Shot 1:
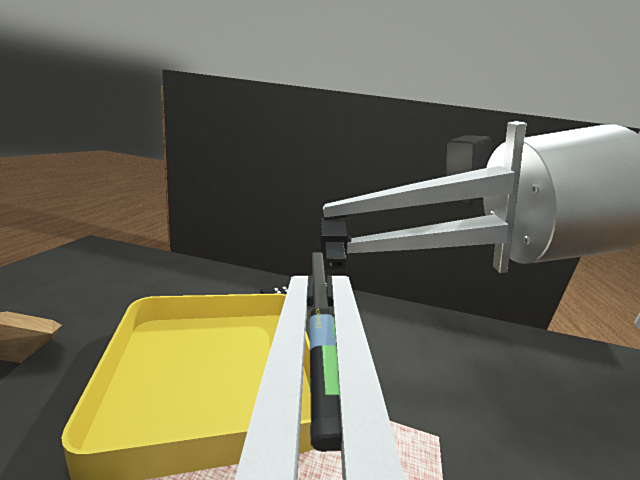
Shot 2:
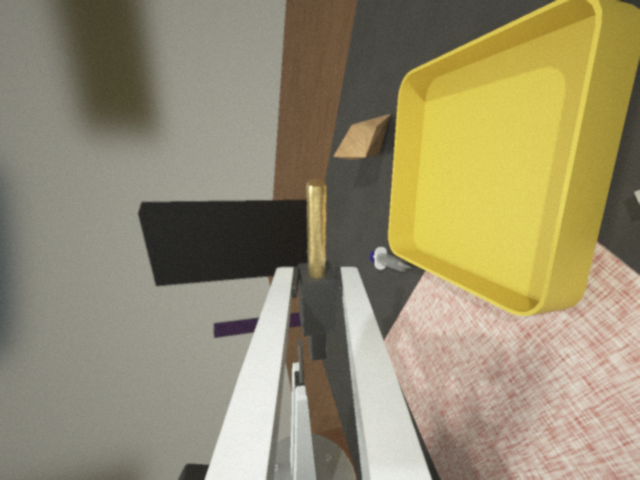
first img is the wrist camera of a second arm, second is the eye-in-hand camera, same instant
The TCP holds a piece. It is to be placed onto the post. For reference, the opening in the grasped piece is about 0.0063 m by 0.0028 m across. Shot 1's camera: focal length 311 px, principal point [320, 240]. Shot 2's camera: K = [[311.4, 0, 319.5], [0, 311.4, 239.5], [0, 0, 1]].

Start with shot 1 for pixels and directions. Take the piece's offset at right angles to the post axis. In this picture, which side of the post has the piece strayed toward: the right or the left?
It has strayed toward the right.
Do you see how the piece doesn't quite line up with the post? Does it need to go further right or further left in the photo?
It needs to go further left.
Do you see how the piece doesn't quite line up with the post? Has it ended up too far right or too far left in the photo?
It's ended up too far right.
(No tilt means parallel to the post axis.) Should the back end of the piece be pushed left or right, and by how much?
Left, 2°
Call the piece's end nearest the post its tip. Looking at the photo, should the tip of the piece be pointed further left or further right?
It should be pointed further right.
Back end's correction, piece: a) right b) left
b
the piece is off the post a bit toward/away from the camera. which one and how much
away, 9.0 mm
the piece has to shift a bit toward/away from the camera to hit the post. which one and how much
toward, 9.0 mm
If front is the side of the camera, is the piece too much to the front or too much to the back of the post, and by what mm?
Too much to the back, 9.0 mm.
